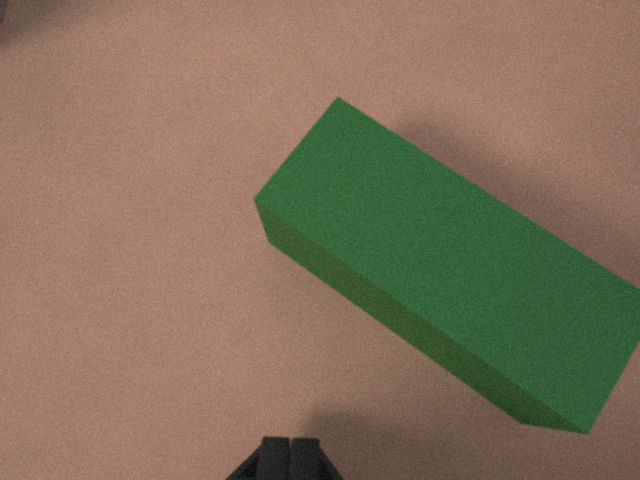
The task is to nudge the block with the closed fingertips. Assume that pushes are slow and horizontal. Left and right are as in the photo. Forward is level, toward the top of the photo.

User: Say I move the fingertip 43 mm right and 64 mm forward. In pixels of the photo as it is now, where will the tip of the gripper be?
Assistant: (453, 206)

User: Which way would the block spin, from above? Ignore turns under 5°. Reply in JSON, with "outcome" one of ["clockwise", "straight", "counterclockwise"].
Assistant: {"outcome": "clockwise"}
